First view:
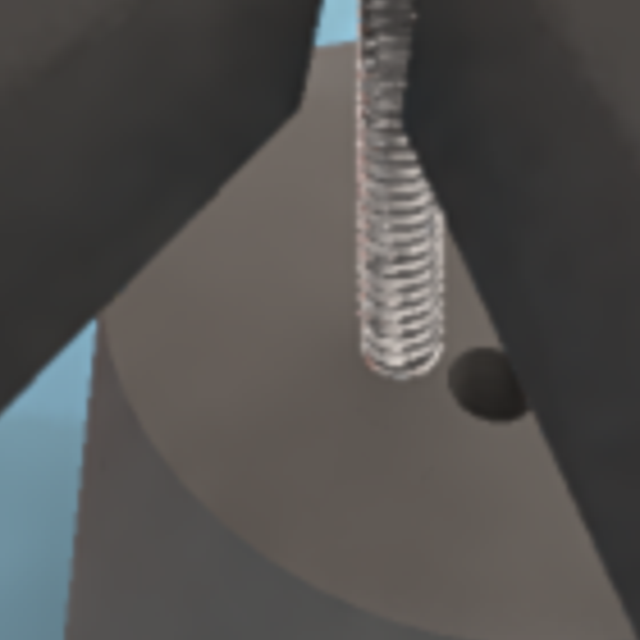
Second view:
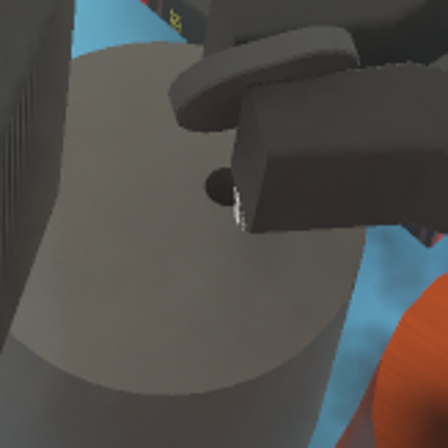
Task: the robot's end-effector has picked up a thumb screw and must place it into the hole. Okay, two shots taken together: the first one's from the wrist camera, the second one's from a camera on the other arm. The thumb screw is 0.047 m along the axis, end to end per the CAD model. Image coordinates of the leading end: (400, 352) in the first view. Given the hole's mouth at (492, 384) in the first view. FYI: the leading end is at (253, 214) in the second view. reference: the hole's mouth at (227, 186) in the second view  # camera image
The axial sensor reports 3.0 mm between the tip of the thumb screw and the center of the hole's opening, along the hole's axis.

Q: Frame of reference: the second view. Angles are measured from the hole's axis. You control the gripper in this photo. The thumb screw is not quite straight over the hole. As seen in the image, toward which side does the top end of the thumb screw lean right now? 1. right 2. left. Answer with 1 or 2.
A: 2
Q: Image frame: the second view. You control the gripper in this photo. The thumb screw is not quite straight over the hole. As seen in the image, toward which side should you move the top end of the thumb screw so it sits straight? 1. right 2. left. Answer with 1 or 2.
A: 1
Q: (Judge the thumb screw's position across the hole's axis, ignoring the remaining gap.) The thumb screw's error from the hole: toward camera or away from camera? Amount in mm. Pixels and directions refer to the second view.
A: Toward camera, 5.2 mm.
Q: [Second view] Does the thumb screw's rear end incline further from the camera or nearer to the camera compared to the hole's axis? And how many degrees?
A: 11.0° nearer
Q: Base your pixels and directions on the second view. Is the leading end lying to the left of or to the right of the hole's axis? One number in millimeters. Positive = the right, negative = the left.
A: 3.8
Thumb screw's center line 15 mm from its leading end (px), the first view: (399, 146)
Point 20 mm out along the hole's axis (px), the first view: (554, 142)
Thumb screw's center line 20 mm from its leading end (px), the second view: (258, 152)
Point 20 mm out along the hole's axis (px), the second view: (240, 96)
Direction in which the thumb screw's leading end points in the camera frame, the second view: [-0.02, 0.46, 0.89]
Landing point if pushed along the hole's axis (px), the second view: (251, 226)
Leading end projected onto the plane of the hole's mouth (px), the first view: (393, 386)
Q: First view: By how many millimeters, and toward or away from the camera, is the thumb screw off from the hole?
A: 2.4 mm toward the camera.
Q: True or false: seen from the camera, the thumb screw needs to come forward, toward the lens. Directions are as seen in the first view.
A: False
